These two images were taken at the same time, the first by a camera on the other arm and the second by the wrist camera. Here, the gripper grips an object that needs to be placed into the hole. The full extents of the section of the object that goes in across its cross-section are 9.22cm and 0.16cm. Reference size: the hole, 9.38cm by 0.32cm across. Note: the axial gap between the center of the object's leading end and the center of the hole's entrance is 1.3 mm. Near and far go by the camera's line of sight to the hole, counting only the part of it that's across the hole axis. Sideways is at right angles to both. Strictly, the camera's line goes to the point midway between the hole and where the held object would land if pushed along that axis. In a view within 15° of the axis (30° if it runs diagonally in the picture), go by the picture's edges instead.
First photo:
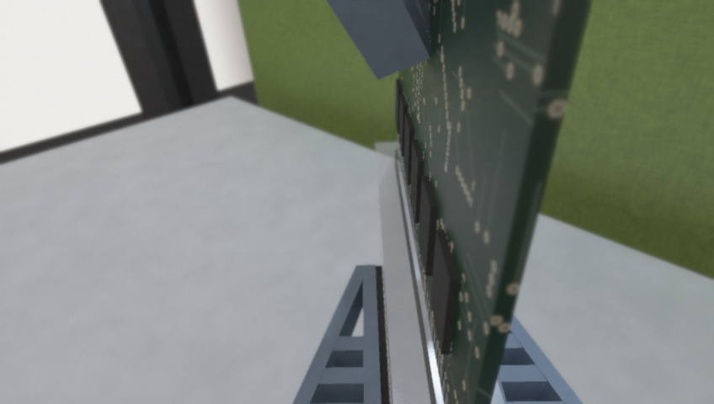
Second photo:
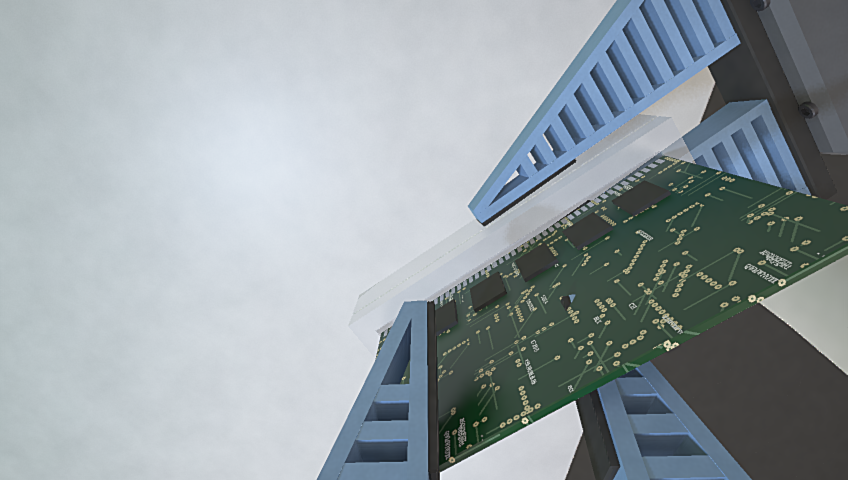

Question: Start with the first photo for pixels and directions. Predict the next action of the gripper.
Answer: It's lined up and straight, so guide it straight in.
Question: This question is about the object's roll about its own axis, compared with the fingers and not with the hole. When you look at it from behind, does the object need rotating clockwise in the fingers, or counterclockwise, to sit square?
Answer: clockwise
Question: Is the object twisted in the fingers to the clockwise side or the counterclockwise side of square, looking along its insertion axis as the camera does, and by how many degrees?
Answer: the counterclockwise side, 32 degrees
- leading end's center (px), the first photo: (417, 238)
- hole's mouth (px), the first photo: (417, 241)
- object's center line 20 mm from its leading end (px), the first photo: (421, 153)
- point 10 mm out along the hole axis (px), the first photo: (419, 203)
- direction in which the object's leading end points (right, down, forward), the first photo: [0.05, 0.84, 0.54]
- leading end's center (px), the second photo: (513, 252)
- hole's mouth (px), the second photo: (511, 251)
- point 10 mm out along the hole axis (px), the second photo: (517, 263)
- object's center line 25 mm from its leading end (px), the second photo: (531, 287)
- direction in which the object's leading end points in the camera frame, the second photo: [0.03, -0.31, 0.95]
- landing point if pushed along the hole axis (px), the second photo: (513, 251)
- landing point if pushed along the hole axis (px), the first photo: (417, 243)
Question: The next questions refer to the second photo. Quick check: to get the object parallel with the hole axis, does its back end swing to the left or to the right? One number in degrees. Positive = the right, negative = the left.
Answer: 0
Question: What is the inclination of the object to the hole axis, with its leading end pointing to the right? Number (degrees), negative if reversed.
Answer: 0
